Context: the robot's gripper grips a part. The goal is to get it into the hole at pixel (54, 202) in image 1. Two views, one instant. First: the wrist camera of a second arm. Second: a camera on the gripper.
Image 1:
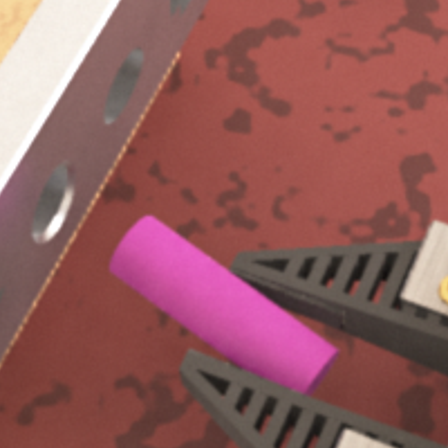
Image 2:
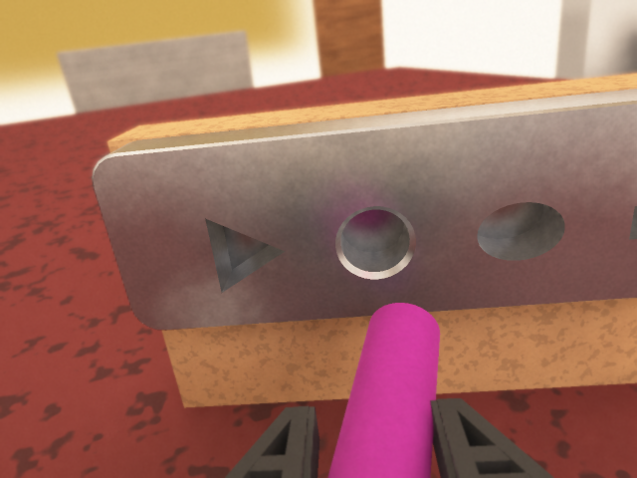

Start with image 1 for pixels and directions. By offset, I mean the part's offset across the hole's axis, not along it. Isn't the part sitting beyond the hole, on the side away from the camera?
Yes
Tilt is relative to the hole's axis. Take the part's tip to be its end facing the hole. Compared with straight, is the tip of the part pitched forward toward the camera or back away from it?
The tip is pitched back away from the camera.
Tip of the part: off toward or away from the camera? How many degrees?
Away, 2°
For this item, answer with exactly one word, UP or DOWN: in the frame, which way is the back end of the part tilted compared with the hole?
DOWN
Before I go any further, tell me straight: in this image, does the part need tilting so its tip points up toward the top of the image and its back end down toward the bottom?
No
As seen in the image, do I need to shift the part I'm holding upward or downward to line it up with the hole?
upward
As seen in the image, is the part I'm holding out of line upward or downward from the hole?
downward
